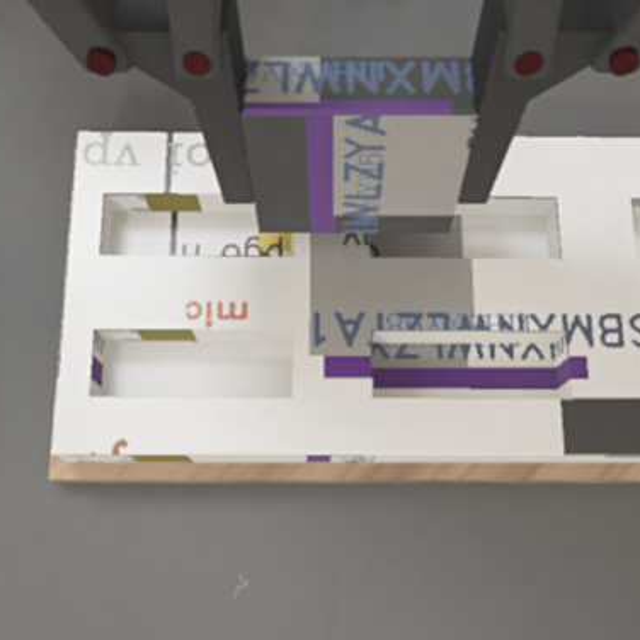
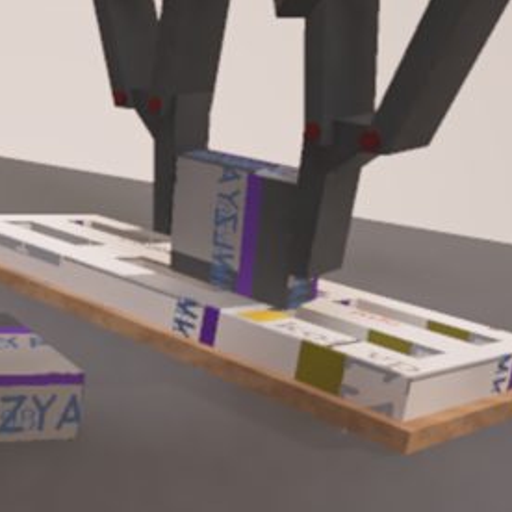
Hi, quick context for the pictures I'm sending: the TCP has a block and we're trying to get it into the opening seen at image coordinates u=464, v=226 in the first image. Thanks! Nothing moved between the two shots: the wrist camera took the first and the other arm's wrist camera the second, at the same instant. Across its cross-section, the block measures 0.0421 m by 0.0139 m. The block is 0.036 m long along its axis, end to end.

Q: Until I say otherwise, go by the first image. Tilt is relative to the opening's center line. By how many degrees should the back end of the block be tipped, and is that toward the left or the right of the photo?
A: 4°, toward the right.

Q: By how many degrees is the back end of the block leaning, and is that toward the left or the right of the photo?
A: 4°, toward the left.

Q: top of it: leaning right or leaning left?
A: left

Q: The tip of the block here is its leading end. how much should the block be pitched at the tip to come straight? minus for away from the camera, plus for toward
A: -9°

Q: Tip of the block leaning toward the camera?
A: Yes

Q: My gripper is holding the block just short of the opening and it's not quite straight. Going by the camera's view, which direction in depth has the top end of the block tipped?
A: Away from the camera

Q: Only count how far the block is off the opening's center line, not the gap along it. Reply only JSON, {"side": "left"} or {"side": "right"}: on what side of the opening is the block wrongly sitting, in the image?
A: {"side": "left"}
